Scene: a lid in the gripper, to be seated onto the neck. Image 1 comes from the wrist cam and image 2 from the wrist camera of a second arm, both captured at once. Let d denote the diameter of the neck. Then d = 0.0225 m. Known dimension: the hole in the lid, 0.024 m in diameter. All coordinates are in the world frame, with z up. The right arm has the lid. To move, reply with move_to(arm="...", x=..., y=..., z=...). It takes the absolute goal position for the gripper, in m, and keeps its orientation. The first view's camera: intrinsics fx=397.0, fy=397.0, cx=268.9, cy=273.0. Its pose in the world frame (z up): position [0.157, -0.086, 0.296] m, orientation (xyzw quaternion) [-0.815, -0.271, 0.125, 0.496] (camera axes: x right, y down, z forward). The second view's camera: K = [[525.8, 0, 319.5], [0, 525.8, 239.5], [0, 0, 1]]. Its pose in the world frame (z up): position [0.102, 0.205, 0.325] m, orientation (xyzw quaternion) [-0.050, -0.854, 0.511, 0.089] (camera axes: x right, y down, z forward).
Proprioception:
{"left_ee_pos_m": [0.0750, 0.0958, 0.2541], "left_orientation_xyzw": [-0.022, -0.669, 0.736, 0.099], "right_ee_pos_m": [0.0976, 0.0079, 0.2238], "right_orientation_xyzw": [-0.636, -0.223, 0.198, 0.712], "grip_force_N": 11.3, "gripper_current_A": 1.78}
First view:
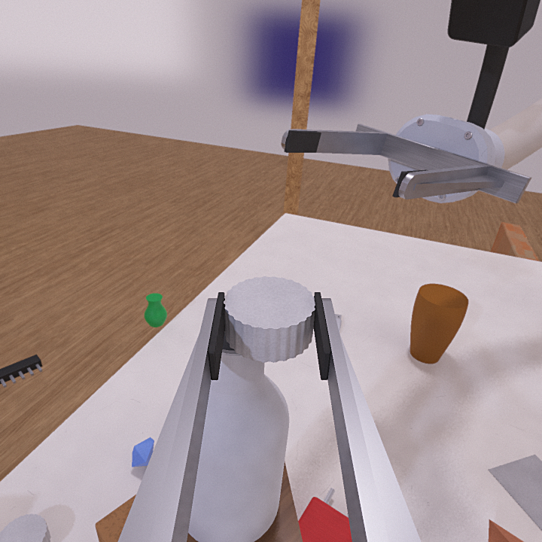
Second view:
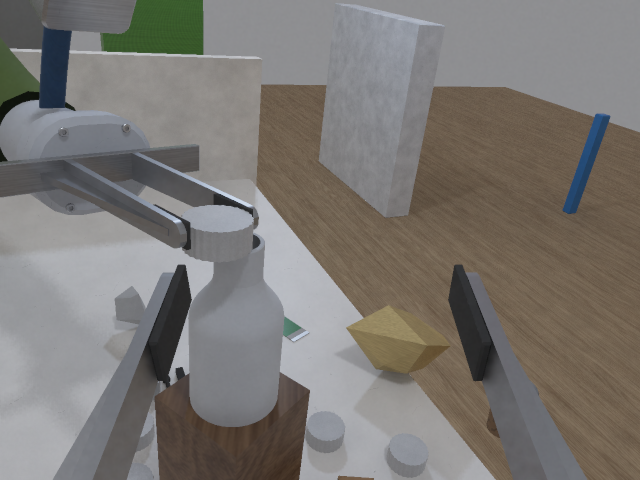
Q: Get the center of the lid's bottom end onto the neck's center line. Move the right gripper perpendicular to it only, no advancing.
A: move_to(arm="right", x=0.0879, y=0.0011, z=0.2238)
